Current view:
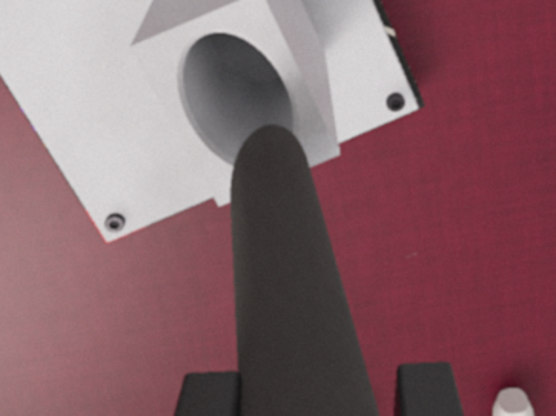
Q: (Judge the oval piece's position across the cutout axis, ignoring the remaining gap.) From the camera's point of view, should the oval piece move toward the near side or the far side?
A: Toward the near side.
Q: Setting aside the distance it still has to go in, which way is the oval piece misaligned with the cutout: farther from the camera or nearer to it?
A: Farther
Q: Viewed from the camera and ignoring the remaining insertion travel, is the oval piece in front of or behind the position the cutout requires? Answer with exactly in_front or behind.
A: behind
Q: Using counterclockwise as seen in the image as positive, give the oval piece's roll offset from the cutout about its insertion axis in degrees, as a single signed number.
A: -23.7
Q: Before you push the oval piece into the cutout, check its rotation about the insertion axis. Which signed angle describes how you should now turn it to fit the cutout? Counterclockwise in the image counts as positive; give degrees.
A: +23.7°
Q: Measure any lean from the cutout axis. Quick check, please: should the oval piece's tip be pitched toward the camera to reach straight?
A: Yes
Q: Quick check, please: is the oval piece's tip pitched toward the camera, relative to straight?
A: No
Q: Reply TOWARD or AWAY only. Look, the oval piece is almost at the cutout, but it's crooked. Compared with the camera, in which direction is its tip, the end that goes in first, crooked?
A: AWAY
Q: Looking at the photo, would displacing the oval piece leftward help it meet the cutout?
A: Yes
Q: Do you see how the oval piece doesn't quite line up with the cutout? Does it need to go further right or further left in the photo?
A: It needs to go further left.
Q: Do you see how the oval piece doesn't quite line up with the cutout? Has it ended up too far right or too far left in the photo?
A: It's ended up too far right.
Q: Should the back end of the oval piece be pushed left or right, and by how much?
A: Left, 4.5°
